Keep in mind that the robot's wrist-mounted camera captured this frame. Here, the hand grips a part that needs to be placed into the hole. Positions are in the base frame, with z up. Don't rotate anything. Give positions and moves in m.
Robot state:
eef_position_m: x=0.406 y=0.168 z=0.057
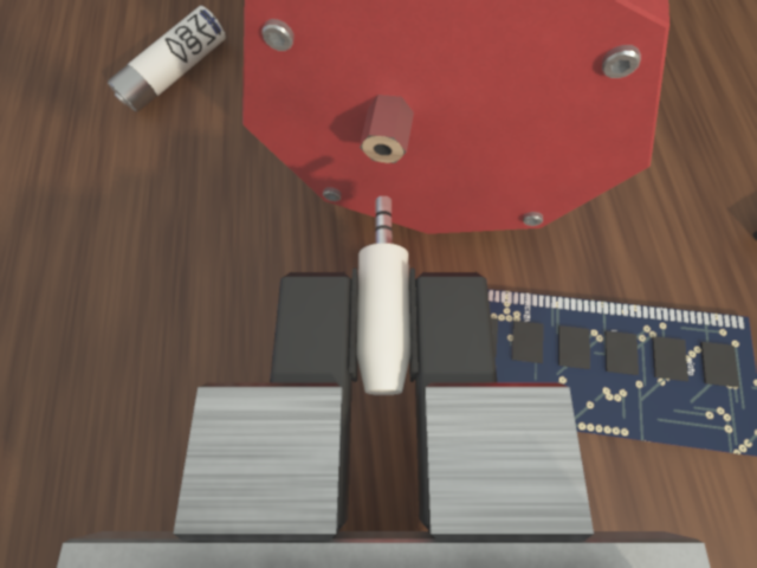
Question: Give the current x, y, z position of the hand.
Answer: x=0.406 y=0.168 z=0.057
